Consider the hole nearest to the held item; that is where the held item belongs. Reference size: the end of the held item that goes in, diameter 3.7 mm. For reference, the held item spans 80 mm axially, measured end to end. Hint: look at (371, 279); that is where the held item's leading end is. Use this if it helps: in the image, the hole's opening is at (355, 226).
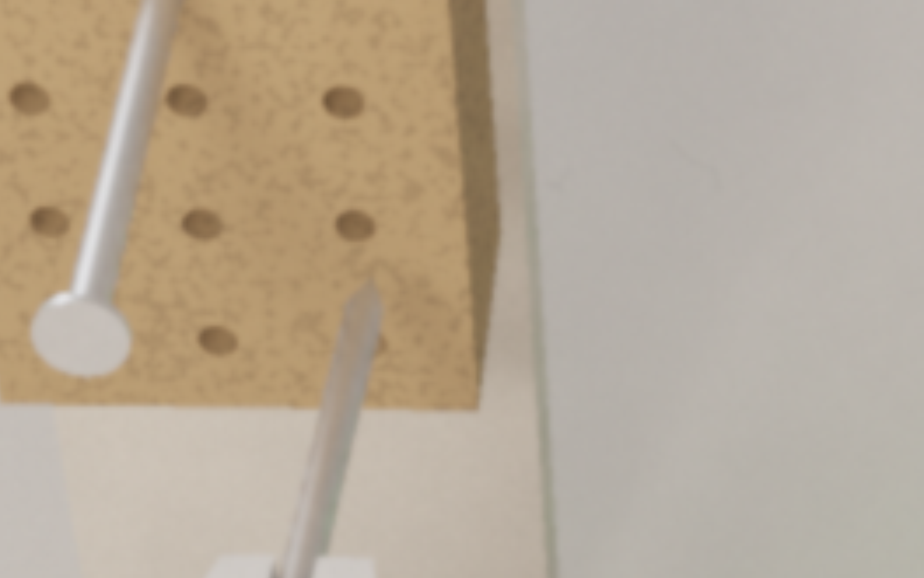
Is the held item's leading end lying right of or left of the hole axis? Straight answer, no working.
Right
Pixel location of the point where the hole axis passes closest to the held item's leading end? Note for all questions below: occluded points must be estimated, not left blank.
(346, 279)
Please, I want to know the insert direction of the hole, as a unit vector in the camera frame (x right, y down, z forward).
[0.03, -0.68, 0.74]
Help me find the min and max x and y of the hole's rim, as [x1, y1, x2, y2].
[334, 210, 376, 242]
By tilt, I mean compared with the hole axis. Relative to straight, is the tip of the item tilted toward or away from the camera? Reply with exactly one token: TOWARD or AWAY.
AWAY
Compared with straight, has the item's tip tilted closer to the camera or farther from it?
Farther from the camera.
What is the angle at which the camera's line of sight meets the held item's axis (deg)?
32
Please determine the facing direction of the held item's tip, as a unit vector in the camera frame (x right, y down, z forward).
[0.05, -0.56, 0.82]
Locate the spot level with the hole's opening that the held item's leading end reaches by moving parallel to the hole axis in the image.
(380, 226)
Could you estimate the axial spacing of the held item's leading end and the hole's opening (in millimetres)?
8.1
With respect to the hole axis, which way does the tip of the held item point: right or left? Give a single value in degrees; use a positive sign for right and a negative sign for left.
2
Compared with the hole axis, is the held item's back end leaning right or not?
No
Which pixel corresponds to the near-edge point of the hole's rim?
(358, 210)
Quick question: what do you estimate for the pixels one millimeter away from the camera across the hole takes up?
7.9
